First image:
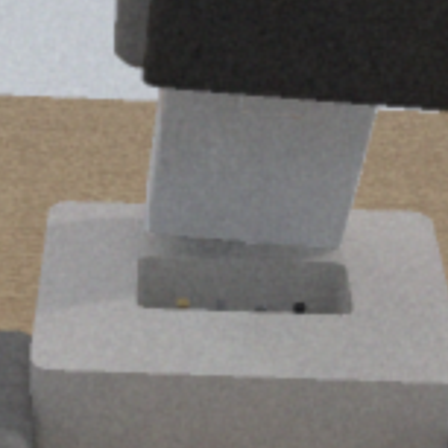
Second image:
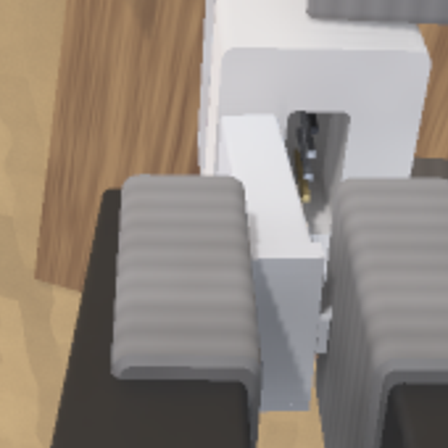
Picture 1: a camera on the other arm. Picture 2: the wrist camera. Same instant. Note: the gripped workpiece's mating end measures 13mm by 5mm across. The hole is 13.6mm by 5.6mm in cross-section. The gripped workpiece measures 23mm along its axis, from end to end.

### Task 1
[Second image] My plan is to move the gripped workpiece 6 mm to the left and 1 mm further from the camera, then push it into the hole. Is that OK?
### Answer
No. That move goes the wrong way. Swing the gripped workpiece's rear end 3° to the left and 4° further from the camera, pivoting on its tip. Shift the gripped workpiece 6 mm to the right and 1 mm further from the camera. Then guide it straight in.
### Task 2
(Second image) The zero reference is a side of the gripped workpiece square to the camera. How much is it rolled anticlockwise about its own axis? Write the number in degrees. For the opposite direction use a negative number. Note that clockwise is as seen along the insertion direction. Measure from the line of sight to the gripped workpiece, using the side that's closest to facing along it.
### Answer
-14
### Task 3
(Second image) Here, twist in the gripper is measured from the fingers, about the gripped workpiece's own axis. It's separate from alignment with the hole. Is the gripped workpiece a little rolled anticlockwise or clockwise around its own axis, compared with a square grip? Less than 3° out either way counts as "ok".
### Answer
ok
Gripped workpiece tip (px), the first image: (242, 221)
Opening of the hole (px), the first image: (243, 285)
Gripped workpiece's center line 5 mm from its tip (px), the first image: (254, 159)
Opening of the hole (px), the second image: (311, 174)
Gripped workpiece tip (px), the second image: (244, 177)
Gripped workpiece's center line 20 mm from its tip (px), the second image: (274, 310)
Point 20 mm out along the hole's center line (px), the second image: (339, 321)
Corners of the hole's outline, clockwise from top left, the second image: (288, 111), (351, 112), (333, 234), (274, 233)
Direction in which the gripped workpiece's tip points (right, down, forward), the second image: [-0.05, -0.55, 0.83]
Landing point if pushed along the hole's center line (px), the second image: (244, 173)
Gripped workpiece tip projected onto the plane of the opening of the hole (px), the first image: (241, 229)
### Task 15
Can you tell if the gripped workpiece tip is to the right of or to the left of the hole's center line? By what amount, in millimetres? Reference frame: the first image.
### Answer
0 mm
